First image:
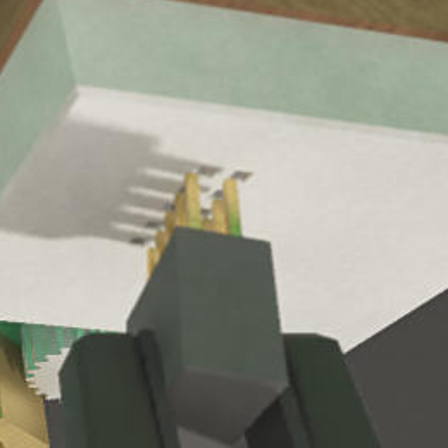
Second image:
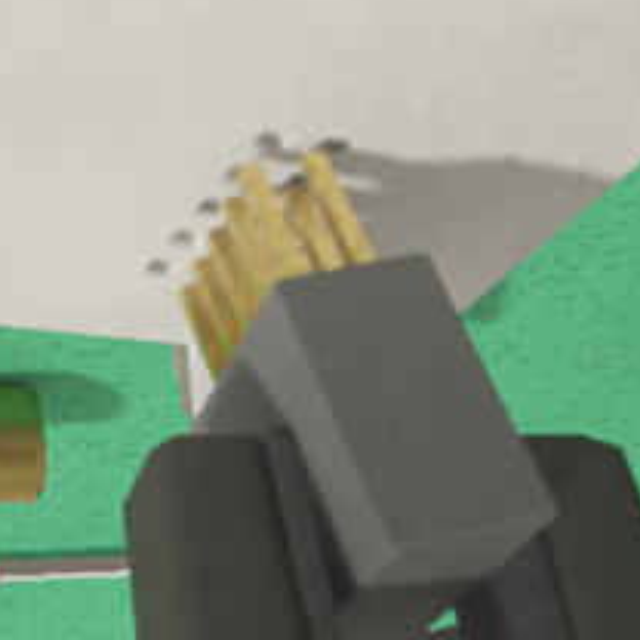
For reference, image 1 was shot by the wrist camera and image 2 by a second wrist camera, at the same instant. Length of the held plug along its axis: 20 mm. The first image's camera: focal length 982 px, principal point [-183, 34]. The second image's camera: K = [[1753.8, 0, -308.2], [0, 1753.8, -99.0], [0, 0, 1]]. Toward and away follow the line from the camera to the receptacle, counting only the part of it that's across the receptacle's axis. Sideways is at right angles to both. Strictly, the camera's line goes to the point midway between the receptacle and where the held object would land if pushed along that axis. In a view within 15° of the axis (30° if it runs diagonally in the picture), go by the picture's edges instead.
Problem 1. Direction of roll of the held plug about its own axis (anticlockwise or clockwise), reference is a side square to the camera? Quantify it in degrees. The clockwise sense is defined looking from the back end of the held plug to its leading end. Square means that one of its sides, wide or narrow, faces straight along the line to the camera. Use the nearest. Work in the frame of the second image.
Clockwise, 24 degrees
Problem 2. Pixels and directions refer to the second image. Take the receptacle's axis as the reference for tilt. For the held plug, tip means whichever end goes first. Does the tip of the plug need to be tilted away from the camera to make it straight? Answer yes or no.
yes
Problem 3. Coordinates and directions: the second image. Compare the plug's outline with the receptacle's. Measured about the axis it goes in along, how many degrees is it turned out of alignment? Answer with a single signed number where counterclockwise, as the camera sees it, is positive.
+12 degrees
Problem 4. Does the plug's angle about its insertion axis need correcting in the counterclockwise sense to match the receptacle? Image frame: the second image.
No.
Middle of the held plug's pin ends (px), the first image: [188, 217]
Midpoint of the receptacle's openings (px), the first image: [186, 211]
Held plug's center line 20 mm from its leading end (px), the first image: [200, 417]
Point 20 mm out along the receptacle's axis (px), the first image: [242, 415]
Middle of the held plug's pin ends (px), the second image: [245, 226]
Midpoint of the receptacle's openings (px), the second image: [243, 212]
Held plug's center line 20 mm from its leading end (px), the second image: [406, 590]
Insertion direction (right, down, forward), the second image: [0.00, -0.77, 0.64]
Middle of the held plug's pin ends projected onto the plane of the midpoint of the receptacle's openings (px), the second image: [242, 213]
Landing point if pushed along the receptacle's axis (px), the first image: [186, 210]
